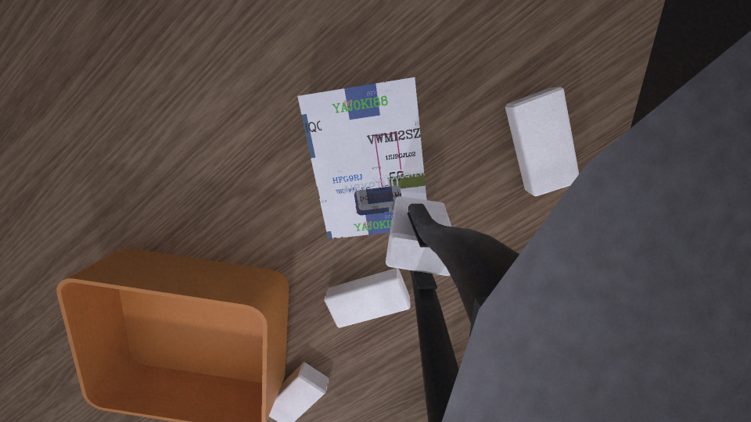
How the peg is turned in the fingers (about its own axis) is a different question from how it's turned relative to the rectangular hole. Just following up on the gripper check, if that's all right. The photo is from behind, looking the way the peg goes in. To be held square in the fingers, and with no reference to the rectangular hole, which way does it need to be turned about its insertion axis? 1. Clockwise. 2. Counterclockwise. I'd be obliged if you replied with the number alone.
2

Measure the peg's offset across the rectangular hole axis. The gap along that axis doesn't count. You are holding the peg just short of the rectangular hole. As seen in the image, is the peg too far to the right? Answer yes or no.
Yes

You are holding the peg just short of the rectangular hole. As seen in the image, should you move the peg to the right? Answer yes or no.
No

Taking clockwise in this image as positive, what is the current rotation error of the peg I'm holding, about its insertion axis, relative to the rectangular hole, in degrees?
+15°

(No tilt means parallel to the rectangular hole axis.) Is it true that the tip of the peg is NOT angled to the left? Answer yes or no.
yes

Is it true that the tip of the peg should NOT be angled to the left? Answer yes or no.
no

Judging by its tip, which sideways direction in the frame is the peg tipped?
Right

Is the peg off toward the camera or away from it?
away
